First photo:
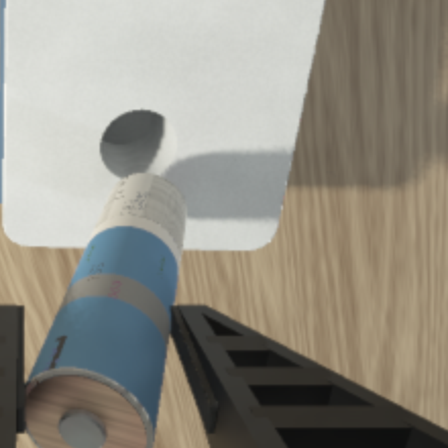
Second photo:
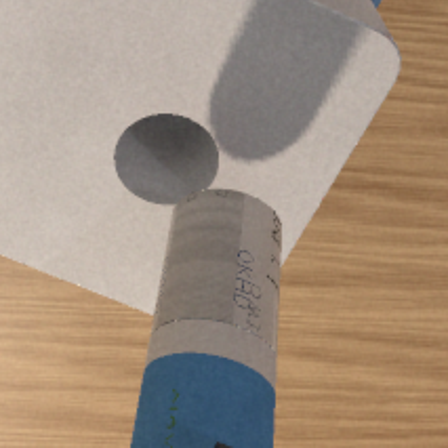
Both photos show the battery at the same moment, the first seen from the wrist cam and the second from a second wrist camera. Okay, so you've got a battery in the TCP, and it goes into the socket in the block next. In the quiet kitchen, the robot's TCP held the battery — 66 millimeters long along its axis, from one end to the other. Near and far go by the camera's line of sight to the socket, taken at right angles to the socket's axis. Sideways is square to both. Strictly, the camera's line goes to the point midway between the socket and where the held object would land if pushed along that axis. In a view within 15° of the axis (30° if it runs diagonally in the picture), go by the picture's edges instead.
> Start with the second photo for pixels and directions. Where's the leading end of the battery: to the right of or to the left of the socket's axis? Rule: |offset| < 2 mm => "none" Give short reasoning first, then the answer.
Tip at [226, 222], socket at [166, 160]
Gap along the axis ≈ 11.4 mm
Pushed straight in, it lands at [224, 179]
Its miss has a component of 58.0 px to the right
Scale that way ≈ 5.57 px/mm
Offset = 58.0 / 5.57 = 10.4 mm
Answer: right

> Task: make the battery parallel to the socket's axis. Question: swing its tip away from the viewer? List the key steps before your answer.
Tip at [226, 222]
30 mm back along its center line: [204, 420]
If it were straight, that would be at [235, 379]
The difference has a component of 53.4 px away from the viewer
At about 5.95 px/mm, that's 53.4 / 5.95 = 9.0 mm
Its back end leans asin(9.0 / 30) = 17° that way, so its tip points toward the viewer
Answer: yes

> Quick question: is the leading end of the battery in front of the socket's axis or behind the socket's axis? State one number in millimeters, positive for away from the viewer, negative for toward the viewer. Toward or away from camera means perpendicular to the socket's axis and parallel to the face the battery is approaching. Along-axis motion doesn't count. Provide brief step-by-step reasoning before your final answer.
The second photo: tip at [226, 222], socket at [166, 160]
The first photo: tip at [146, 208], socket at [138, 146]
Let g be the gap along the axis, d the offset away from the second photo's camera, and s the offset to the right in the second photo
s ≈ 10.4 mm
In the second photo it looks 9.1 mm out along the axis: 0.56 g + 0.83 d - 0.05 s = 9.1
In the first photo it looks -5.0 mm across the axis (right is positive): -0.99 d - 0.11 s = -5.0
Solving: g = 11.4 mm, d = 3.9 mm
Answer: 3.9

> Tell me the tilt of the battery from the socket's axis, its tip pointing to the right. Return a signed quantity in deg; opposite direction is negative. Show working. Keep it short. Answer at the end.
Tip at [226, 222]
30 mm back along its center line: [204, 420]
If it were straight, that would be at [235, 379]
The difference has a component of 29.0 px to the left
At about 7.71 px/mm, that's 29.0 / 7.71 = 3.8 mm
Its back end leans asin(3.8 / 30) = 7° that way, so its tip points to the right
Answer: 7
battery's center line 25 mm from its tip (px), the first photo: [130, 265]
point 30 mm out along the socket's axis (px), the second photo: [157, 285]
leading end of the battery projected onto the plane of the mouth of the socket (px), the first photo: [137, 187]
